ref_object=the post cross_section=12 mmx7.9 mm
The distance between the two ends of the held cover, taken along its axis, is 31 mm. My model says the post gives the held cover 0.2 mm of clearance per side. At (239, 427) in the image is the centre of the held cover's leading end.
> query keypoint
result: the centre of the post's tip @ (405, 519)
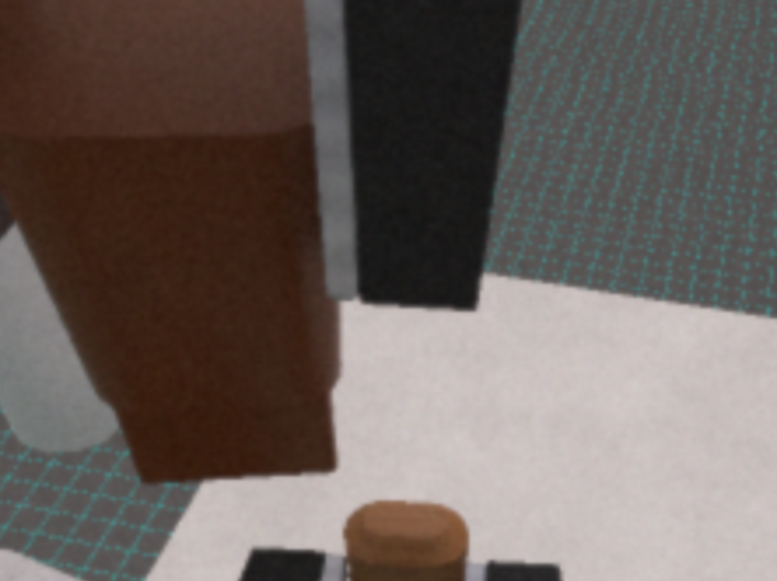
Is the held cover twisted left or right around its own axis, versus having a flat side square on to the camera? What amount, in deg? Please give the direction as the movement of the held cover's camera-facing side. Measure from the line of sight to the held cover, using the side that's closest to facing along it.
left, 8 deg
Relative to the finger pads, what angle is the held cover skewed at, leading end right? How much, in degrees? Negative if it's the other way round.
-1
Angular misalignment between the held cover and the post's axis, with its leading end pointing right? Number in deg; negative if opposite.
-1
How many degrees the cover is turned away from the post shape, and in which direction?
10° counterclockwise
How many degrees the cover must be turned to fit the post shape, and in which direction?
10° clockwise
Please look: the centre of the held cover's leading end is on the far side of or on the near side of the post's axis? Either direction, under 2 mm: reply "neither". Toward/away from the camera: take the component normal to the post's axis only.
far side
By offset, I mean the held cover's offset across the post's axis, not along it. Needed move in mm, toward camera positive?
4 mm
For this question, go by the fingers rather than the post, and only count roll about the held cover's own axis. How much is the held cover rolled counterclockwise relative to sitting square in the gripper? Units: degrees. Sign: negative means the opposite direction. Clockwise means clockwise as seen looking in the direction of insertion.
+10
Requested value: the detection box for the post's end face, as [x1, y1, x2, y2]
[363, 502, 447, 537]
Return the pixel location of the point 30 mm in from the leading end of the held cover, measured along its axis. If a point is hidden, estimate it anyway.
(157, 59)
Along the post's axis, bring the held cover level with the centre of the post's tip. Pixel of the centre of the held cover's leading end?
(256, 500)
